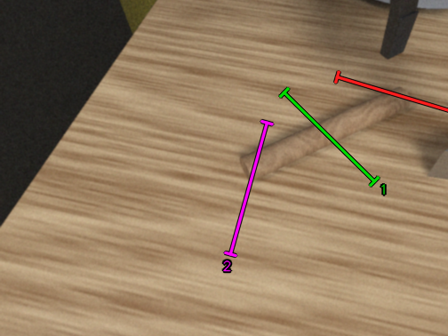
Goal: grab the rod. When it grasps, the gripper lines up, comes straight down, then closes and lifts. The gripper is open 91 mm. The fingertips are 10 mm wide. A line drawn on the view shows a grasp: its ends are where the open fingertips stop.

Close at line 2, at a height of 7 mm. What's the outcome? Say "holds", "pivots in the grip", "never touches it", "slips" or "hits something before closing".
slips
